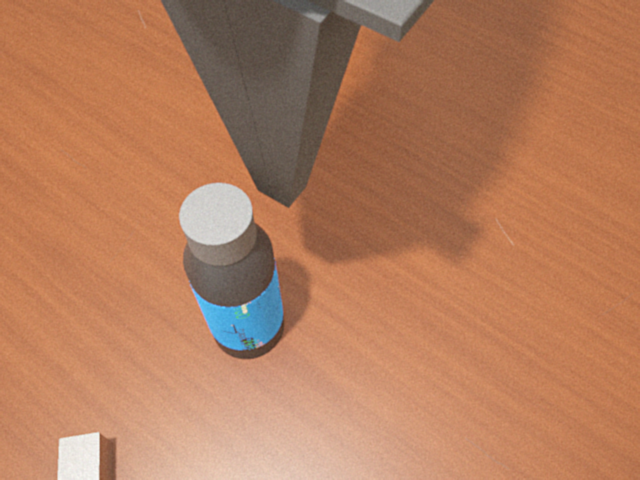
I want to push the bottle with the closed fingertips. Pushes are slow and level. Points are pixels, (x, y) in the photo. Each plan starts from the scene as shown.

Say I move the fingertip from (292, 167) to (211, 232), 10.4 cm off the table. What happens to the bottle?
It starts to tip over.

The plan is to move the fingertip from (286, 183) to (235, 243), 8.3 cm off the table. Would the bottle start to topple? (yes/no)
yes

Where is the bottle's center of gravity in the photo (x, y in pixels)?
(236, 283)
